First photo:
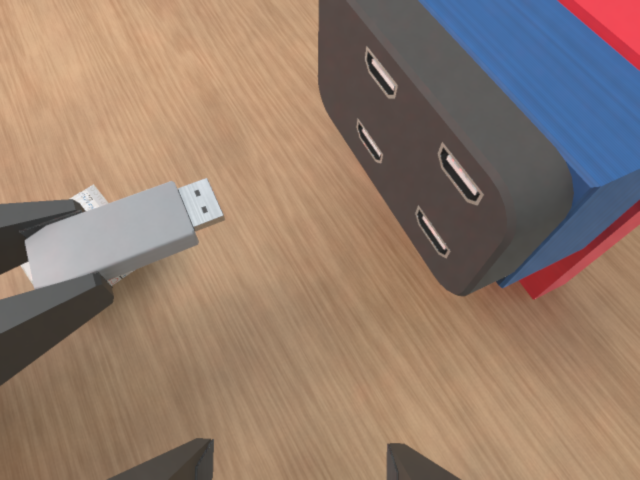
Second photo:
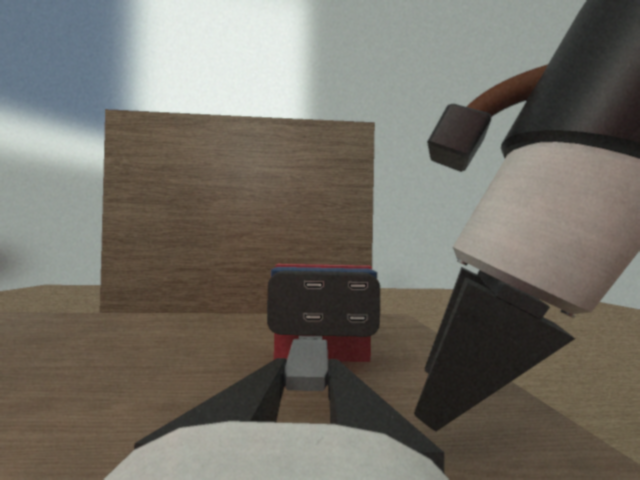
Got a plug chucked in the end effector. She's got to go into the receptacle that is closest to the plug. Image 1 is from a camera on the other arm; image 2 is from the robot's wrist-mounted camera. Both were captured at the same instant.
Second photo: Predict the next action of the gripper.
It's lined up and straight, so guide it straight in.
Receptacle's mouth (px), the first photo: (369, 143)
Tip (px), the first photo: (216, 200)
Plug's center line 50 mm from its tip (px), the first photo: (36, 268)
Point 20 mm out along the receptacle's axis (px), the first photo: (311, 164)
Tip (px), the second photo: (310, 339)
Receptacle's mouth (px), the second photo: (313, 317)
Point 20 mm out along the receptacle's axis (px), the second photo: (312, 324)
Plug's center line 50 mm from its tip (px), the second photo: (305, 383)
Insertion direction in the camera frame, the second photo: [0.01, 0.01, 1.00]
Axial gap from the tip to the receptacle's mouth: 49.9 mm
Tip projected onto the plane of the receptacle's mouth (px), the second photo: (313, 317)
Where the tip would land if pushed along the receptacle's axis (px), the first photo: (368, 143)
